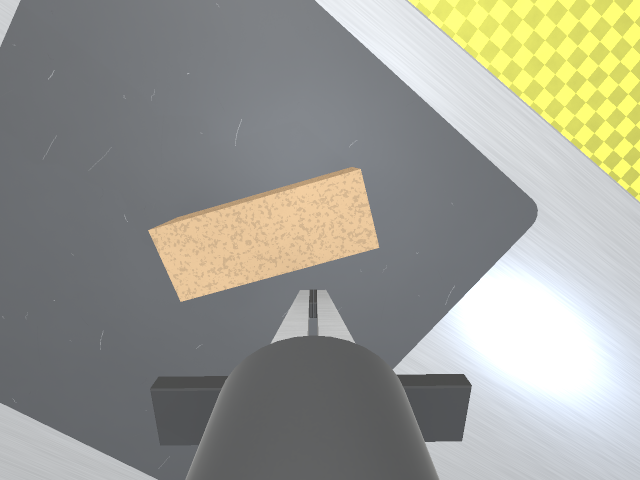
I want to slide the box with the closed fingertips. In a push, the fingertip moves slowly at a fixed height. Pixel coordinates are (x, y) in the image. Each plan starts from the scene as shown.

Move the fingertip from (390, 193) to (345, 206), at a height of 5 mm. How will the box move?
It slides along with almost no turn.

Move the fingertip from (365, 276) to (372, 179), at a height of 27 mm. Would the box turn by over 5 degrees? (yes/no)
yes

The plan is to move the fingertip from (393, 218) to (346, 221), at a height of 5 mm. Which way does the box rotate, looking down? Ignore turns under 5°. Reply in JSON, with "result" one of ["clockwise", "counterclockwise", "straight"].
{"result": "straight"}

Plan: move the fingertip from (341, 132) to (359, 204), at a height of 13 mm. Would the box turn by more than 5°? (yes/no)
yes

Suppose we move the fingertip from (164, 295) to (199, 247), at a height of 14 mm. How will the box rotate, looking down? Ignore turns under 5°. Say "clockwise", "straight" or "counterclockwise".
clockwise

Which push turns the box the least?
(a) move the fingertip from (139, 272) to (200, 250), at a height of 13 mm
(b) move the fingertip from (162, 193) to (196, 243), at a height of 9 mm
(a)

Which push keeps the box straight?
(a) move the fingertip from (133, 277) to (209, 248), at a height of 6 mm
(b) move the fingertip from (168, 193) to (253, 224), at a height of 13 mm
(a)

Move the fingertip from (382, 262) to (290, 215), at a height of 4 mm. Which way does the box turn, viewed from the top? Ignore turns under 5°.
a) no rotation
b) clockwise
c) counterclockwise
c

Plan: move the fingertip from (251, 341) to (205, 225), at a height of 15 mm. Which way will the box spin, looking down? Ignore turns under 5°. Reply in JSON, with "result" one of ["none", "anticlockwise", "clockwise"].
{"result": "clockwise"}

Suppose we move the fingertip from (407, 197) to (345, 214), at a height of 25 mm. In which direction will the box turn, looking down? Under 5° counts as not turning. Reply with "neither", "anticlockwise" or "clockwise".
neither
